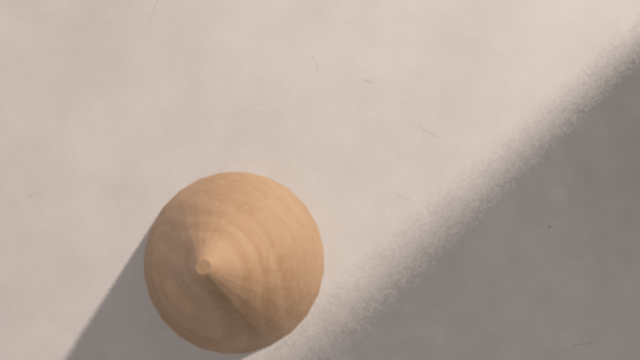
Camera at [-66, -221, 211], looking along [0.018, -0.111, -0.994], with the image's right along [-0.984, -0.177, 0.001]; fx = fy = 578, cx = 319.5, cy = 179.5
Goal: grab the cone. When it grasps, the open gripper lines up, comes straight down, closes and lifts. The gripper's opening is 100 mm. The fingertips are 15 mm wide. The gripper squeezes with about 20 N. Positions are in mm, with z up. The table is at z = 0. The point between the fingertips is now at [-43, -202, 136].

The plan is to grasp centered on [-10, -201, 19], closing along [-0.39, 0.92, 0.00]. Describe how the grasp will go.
A finger catches its edge, and pushes it aside.
